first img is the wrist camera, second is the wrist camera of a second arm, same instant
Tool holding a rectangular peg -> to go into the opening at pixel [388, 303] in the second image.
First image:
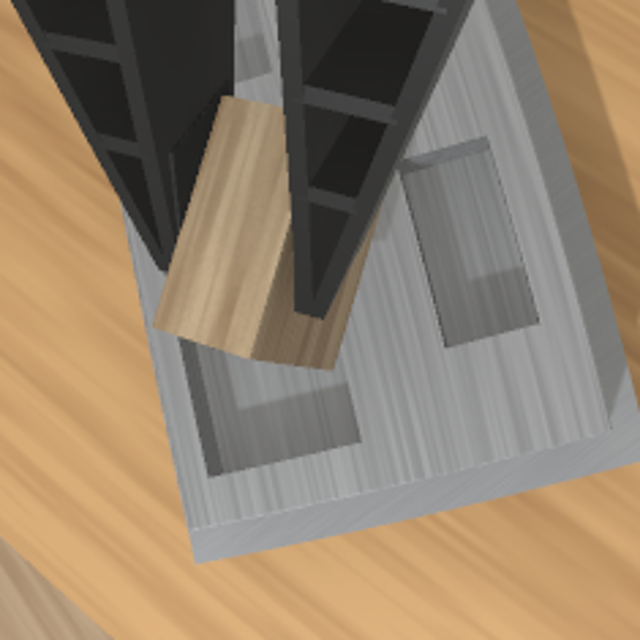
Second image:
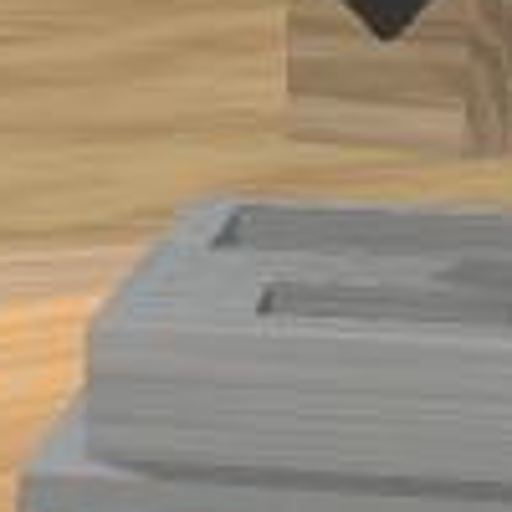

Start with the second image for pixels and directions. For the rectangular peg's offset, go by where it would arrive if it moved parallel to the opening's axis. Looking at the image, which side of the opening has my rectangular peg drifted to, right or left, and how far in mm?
Right, 2 mm
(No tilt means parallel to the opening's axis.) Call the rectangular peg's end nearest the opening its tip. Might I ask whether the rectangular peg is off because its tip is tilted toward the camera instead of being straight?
Yes
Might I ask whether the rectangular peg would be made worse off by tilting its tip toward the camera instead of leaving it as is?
Yes
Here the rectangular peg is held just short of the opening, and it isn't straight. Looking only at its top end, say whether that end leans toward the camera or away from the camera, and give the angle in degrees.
Away from the camera, 5.5°
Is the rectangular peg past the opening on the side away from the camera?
Yes
